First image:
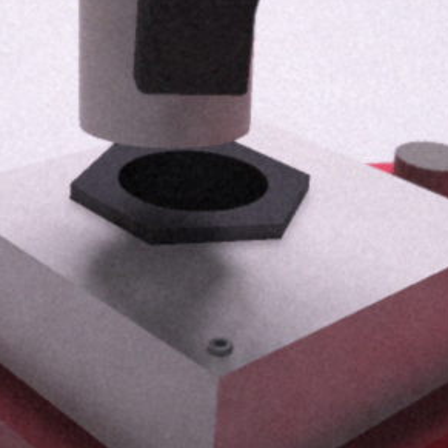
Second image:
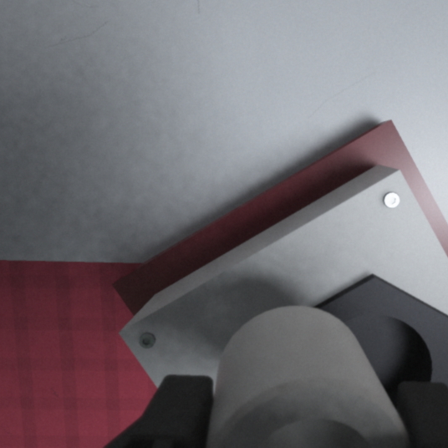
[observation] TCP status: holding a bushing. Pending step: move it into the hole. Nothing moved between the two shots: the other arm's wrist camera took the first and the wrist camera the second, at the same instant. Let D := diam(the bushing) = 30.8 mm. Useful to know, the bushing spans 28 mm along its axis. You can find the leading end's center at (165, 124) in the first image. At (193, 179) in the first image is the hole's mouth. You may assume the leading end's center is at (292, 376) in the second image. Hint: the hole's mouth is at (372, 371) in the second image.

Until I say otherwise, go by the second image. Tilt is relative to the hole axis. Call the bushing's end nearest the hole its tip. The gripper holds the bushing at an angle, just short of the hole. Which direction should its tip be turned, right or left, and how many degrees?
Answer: Right, 6 degrees
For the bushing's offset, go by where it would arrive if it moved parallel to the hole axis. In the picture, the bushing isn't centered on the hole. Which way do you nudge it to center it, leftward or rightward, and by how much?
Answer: Rightward, 18.5 mm
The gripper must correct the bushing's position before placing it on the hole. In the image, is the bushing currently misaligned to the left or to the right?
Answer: To the left
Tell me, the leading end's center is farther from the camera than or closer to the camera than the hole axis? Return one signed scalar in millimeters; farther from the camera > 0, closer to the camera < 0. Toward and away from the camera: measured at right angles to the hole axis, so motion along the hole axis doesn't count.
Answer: -13.9
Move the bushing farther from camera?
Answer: Yes
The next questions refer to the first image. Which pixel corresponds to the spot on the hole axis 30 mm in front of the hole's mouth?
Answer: (201, 38)
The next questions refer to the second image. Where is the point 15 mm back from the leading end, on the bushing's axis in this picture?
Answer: (300, 422)
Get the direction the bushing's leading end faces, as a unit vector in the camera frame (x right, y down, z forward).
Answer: [-0.13, -0.15, 0.98]
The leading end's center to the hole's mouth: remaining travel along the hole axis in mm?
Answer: 20.3 mm
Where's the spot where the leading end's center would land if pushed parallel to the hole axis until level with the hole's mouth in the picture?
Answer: (293, 333)
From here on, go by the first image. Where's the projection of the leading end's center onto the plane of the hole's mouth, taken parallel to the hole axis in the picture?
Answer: (160, 225)
